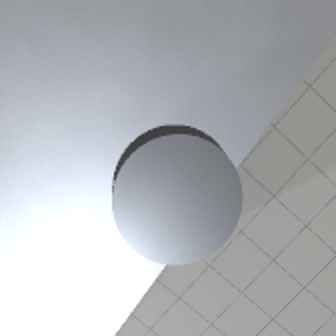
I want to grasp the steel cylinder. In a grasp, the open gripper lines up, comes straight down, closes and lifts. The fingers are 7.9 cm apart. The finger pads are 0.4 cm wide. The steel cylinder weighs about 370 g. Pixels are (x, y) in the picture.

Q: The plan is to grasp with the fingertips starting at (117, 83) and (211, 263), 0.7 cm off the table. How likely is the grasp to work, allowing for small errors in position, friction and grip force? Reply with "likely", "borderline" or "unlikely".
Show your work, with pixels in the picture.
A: Way in: clear.
The fingers overlap it by 1.8 cm from their tips.
Width at the pads: 4.8 cm
Once gripped, the pads press on it head-on.
Weight: about 370 g
Center of mass: (175, 194), 0.1 cm horizontally from the middle of where it's gripped
The pads can hold that.
Answer: likely
